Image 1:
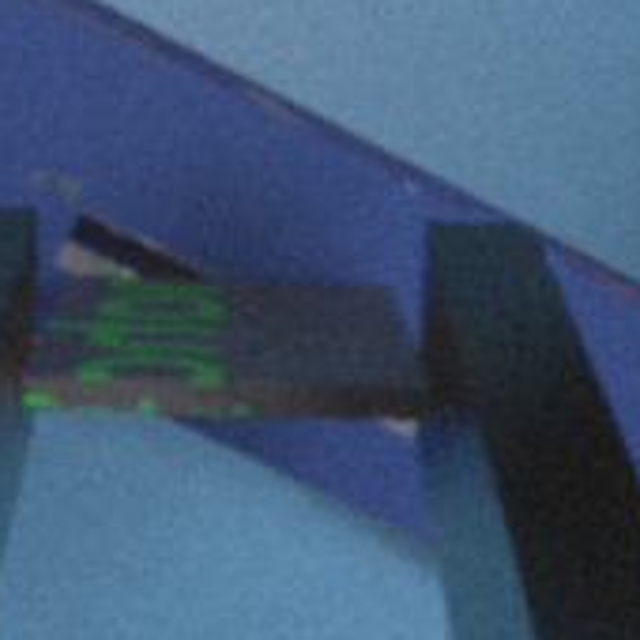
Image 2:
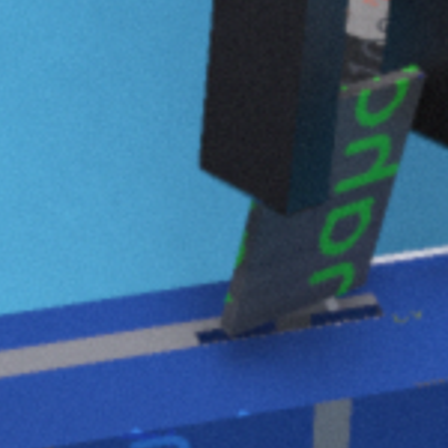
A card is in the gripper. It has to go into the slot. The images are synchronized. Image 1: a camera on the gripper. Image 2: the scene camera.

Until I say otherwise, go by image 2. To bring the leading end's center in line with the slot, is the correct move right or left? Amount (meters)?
0.0004 m left
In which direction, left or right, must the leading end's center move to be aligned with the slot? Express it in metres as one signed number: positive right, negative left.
-0.0004
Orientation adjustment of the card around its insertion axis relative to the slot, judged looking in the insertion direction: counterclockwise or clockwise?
clockwise
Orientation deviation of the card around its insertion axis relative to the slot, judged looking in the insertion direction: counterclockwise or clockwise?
counterclockwise
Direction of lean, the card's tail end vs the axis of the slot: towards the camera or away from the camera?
away
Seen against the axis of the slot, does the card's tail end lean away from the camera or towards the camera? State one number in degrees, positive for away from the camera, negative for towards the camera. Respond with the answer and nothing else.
5
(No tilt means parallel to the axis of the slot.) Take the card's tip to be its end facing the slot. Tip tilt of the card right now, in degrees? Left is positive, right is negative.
+11°
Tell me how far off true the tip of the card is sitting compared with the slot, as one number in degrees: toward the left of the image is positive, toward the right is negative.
11°
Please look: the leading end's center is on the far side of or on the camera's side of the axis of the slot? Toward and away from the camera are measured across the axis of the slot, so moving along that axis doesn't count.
camera's side
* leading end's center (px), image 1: (229, 292)
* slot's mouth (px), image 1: (211, 293)
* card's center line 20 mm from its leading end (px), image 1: (227, 352)
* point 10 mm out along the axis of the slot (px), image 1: (236, 331)
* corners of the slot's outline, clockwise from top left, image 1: (80, 210), (354, 346), (339, 374), (65, 239)
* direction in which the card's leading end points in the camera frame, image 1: [0.00, 0.03, 1.00]
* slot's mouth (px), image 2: (290, 323)
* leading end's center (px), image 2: (293, 306)
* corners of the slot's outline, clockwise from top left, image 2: (194, 332), (378, 303), (384, 315), (199, 344)
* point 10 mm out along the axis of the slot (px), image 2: (292, 261)
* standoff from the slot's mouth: 0.0038 m
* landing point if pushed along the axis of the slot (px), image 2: (292, 330)
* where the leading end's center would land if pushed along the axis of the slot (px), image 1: (220, 279)
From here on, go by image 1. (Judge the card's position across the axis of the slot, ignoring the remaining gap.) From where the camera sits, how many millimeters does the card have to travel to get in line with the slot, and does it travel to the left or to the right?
0.6 mm, to the left
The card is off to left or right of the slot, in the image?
Right
